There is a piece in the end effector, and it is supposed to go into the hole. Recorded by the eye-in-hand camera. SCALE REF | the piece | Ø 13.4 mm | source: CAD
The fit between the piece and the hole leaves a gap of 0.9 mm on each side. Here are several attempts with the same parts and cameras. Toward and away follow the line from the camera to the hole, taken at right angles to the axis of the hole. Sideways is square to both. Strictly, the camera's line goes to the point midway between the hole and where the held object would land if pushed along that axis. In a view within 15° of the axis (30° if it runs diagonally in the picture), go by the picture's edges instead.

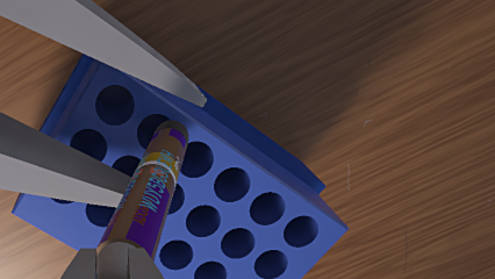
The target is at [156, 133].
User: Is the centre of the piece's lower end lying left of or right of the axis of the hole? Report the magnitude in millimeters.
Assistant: Right, 5 mm
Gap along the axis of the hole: 5 mm

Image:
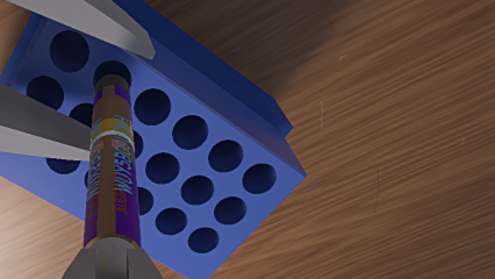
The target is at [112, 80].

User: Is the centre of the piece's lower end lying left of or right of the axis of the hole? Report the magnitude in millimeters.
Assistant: 0 mm
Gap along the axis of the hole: 13 mm

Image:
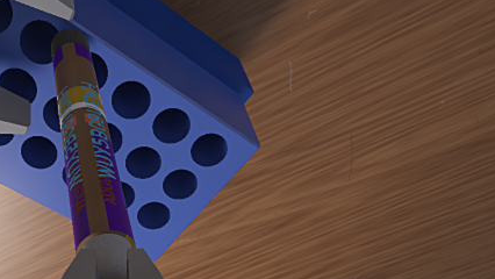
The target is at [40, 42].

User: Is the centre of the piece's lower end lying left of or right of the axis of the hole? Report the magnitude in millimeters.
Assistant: Right, 10 mm
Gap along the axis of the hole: 4 mm

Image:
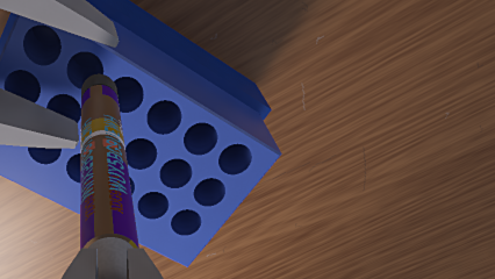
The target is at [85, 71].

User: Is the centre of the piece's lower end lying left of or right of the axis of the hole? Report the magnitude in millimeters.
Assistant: Right, 6 mm
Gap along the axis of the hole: 26 mm

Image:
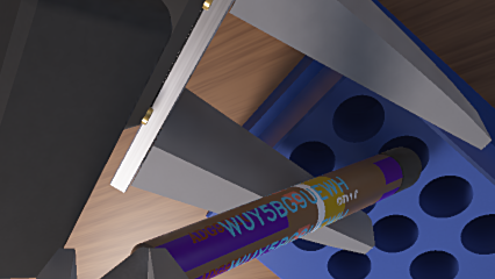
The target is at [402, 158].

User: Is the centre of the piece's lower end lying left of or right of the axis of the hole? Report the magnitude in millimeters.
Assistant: Left, 1 mm
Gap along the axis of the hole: 4 mm
